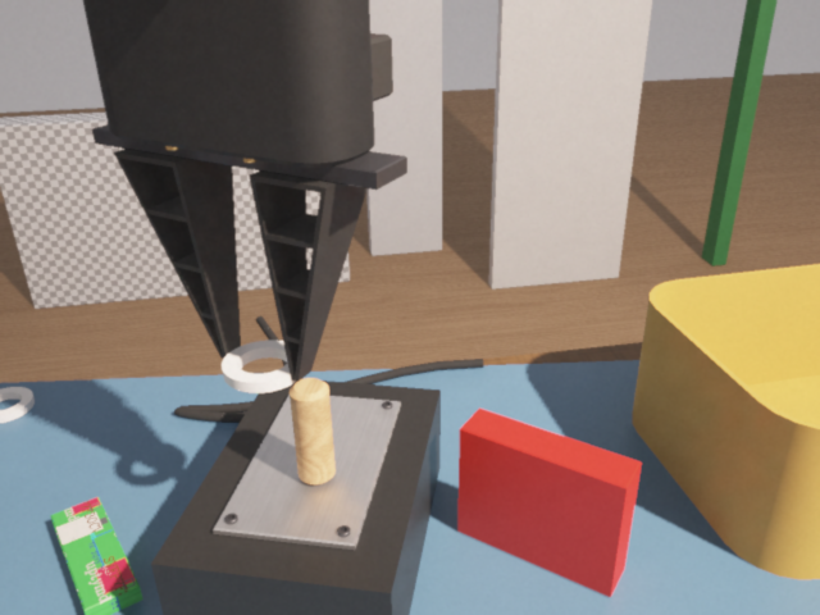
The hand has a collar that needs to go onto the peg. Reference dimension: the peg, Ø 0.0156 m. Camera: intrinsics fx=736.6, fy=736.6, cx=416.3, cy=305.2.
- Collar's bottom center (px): (264, 370)
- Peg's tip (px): (308, 385)
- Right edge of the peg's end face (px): (323, 384)
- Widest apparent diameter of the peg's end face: 30 px
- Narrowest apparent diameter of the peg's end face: 16 px
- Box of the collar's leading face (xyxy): [223, 350, 305, 393]
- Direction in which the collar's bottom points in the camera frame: [0.01, 0.89, 0.46]
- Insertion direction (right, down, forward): [0.01, 0.89, 0.46]
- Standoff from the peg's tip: 2 mm
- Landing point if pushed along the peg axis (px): (265, 375)
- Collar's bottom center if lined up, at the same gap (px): (308, 381)
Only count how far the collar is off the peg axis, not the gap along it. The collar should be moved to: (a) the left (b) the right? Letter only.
b
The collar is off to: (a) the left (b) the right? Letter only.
a
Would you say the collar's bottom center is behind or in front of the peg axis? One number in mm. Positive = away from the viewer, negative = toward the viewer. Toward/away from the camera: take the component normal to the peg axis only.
+12
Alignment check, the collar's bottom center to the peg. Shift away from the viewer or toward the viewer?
Toward
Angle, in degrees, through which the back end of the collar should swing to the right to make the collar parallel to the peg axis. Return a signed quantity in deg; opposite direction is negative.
0
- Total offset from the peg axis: 20 mm
